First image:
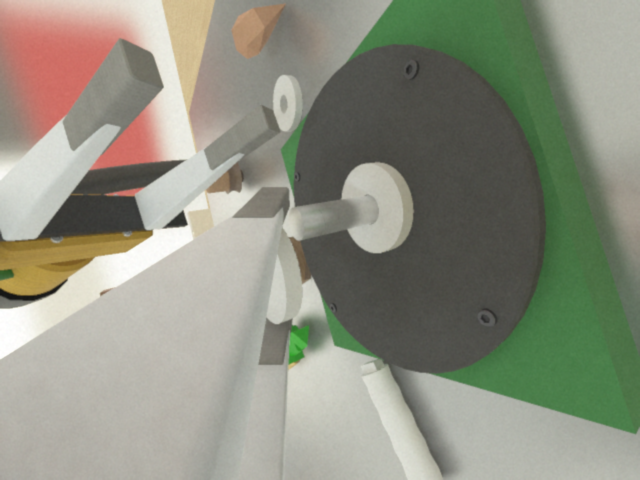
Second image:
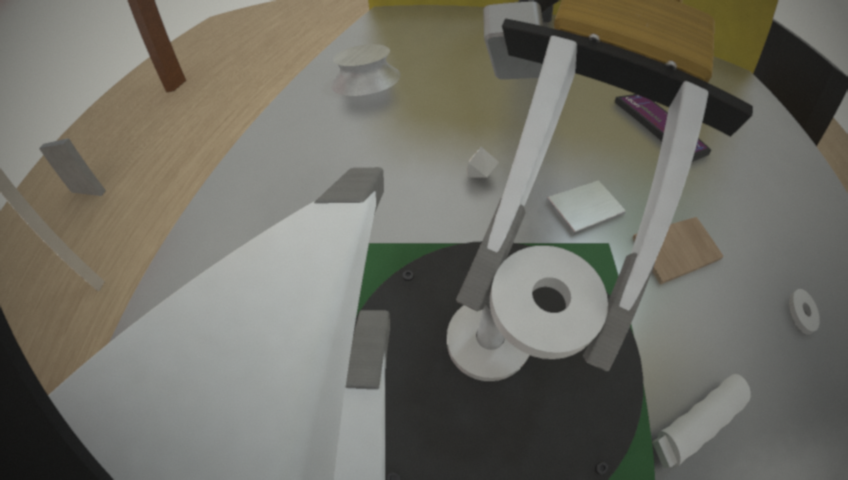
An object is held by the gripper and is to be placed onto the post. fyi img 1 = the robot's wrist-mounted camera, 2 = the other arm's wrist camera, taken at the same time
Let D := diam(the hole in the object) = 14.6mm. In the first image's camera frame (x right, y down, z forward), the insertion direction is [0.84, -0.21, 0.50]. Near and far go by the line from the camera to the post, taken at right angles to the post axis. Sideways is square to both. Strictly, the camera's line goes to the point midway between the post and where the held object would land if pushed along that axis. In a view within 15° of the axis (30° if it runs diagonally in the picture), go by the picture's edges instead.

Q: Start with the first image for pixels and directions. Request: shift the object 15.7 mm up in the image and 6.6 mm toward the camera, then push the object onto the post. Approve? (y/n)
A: Yes. It's already straight, so go ahead.
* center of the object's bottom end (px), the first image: x=276, y=267
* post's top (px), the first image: x=296, y=224
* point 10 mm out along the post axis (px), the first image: x=273, y=228
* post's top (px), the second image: x=502, y=298
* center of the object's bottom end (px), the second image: x=547, y=303
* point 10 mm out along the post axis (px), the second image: x=505, y=286
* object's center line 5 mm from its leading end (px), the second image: x=550, y=297
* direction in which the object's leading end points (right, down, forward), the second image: [0.06, 0.62, 0.78]
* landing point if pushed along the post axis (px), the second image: x=541, y=315
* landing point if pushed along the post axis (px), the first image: x=298, y=261
